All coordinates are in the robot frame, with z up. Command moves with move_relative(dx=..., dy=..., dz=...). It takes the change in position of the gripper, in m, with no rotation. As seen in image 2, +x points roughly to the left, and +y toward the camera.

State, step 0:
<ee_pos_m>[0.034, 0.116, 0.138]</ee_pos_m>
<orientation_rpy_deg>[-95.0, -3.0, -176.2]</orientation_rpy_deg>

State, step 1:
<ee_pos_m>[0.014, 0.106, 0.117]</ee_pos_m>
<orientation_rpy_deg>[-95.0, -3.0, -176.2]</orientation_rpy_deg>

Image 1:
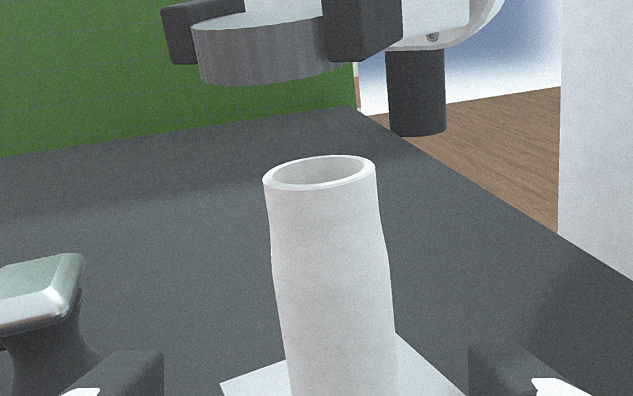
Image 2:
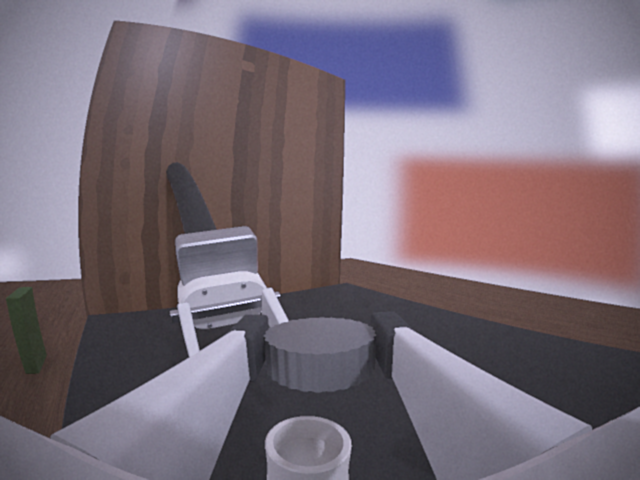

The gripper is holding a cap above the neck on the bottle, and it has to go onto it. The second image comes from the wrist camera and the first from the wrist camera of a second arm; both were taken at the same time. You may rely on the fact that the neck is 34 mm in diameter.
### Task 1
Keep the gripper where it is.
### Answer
move_relative(dx=0.000, dy=0.000, dz=0.000)
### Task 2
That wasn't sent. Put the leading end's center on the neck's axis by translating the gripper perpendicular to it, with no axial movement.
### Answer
move_relative(dx=0.003, dy=0.010, dz=0.000)
